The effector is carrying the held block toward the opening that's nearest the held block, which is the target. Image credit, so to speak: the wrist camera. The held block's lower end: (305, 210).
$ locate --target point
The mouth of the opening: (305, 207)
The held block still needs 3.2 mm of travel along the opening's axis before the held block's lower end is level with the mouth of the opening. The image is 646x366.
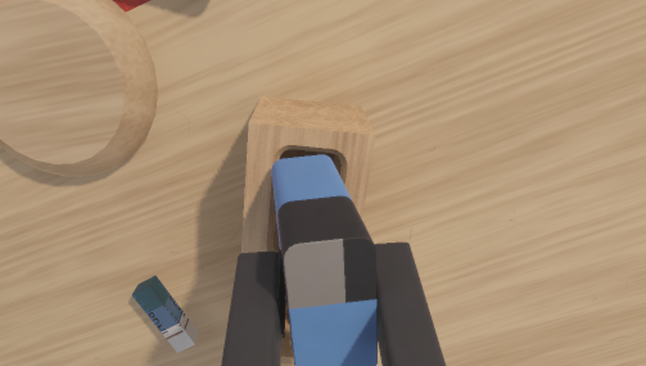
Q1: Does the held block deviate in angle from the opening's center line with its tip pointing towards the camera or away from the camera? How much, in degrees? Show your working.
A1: Tip at (305, 210)
50 mm back along its center line: (323, 276)
If it were straight, that would be at (305, 274)
The difference has a component of 2.4 px away from the camera
At about 3.2 px/mm, that's 2.4 / 3.2 = 0.7 mm
Its rear end leans asin(0.7 / 50) = 1° that way, so its tip points towards the camera
Answer: 1° towards

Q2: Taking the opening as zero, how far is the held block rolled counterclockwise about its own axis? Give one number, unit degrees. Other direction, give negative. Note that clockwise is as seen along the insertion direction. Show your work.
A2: Across its tip, its midline runs from (276, 214) to (335, 207)
Matched to the opening, that would run from (276, 208) to (335, 212)
So it's rolled about 10° counterclockwise
Answer: +10

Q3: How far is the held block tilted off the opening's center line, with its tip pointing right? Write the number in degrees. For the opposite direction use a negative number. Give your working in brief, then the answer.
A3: Tip at (305, 210)
50 mm back along its center line: (323, 276)
If it were straight, that would be at (305, 274)
The difference has a component of 17.7 px right
At about 3.61 px/mm, that's 17.7 / 3.61 = 4.9 mm
Its rear end leans asin(4.9 / 50) = 6° that way, so its tip points left
Answer: -6

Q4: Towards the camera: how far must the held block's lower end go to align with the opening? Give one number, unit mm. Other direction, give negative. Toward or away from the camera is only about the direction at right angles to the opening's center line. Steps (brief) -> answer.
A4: Tip at (305, 210), opening at (305, 207)
Gap along the axis ≈ 3.2 mm
Pushed straight in, it lands at (305, 207)
Its miss has a component of 0.2 px away from the camera
Scale that way ≈ 2.58 px/mm
Offset = 0.2 / 2.58 = 0.1 mm
Answer: +0.1

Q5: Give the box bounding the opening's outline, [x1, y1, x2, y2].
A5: [270, 149, 343, 260]

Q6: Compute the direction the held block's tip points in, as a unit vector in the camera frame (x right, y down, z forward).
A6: [-0.07, -0.46, 0.88]
